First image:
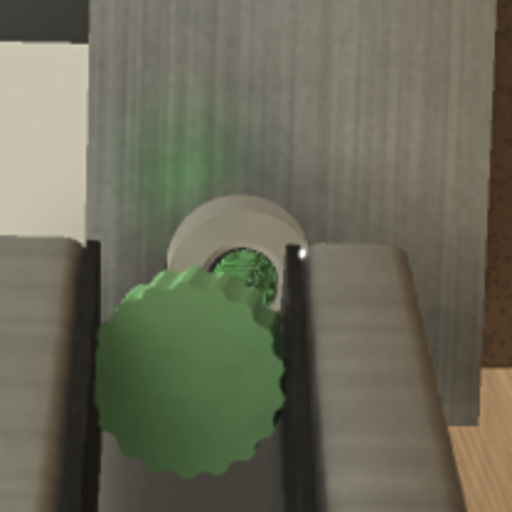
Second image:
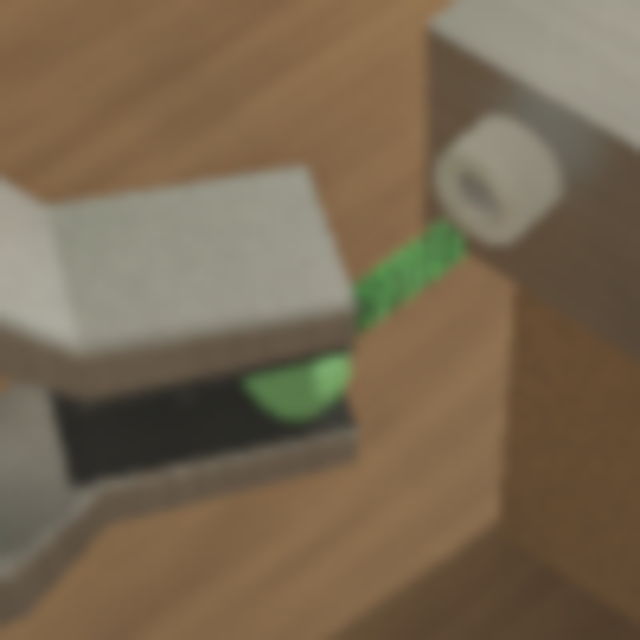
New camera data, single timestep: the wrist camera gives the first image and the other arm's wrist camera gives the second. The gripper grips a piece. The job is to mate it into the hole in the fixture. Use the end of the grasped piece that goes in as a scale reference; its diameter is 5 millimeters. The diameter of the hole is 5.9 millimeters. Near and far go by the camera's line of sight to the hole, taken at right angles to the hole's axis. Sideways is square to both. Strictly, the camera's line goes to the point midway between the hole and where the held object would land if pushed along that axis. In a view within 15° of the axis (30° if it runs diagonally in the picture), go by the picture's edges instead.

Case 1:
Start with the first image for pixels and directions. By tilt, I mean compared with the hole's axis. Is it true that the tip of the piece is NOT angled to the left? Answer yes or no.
yes

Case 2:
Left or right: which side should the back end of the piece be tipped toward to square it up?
Right
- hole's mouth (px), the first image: (242, 285)
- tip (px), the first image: (245, 281)
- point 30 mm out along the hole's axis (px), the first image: (260, 391)
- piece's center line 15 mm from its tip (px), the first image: (216, 328)
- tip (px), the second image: (451, 240)
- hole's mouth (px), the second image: (476, 199)
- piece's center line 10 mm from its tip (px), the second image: (391, 284)
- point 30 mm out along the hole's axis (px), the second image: (290, 363)
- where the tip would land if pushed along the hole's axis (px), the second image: (489, 207)
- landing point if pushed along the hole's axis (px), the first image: (242, 263)

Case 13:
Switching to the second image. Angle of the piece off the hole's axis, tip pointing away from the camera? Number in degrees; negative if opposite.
8

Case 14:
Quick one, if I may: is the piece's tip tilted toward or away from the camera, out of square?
Away

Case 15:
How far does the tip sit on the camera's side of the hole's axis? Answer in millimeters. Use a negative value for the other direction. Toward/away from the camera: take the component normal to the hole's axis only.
1

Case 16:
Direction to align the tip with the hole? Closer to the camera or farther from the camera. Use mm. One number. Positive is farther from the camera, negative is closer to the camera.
1
